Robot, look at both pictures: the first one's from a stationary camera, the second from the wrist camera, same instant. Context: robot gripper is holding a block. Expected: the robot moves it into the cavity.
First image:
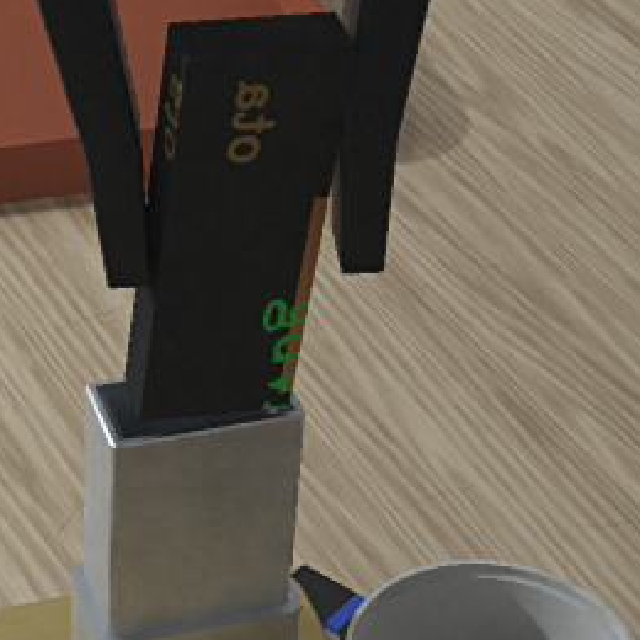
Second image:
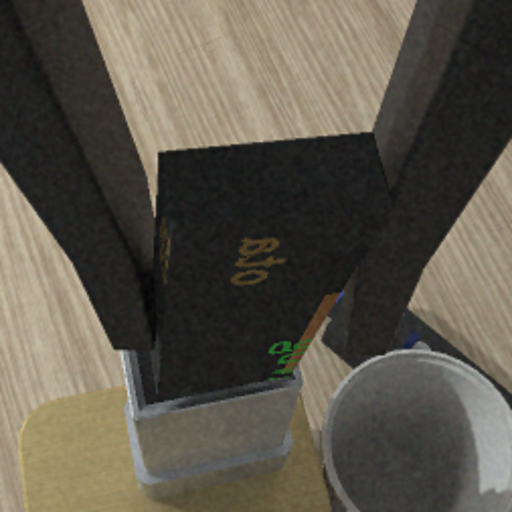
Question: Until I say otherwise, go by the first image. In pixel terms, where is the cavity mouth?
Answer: (194, 397)
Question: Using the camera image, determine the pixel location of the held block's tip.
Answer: (206, 395)
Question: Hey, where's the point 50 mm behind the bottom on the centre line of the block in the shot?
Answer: (248, 127)
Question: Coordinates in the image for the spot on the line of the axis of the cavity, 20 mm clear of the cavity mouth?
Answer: (199, 292)
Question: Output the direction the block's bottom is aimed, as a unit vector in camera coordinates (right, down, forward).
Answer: [-0.07, 0.76, 0.65]
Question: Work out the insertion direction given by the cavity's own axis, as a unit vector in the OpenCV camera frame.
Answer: [0.00, 0.80, 0.61]
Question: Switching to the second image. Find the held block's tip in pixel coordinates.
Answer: (219, 362)
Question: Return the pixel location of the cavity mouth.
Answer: (210, 360)
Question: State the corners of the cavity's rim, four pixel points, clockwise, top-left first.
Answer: (134, 346), (272, 319), (286, 374), (145, 402)
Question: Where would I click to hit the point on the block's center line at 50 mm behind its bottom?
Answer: (258, 240)
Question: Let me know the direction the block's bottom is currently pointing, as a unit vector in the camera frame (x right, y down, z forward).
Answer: [-0.15, 0.37, 0.92]
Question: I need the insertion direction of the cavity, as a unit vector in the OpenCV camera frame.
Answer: [-0.08, 0.43, 0.90]
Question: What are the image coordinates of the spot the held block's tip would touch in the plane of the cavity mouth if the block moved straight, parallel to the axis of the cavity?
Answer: (219, 364)
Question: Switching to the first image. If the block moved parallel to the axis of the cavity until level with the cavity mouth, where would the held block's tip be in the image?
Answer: (205, 401)
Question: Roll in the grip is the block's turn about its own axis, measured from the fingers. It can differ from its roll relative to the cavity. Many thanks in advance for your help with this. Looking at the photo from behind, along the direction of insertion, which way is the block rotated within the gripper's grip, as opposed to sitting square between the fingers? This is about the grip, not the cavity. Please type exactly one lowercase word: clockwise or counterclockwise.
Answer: counterclockwise
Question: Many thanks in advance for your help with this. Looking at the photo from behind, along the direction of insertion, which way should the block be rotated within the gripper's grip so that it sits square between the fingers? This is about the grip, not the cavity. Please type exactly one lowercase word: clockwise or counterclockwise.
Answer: clockwise
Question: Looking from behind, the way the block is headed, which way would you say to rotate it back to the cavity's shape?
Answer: Counterclockwise.
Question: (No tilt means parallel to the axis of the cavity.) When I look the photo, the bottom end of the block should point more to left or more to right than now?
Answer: right
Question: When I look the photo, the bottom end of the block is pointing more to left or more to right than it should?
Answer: left
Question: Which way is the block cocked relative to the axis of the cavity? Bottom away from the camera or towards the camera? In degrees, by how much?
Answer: away, 3.1°
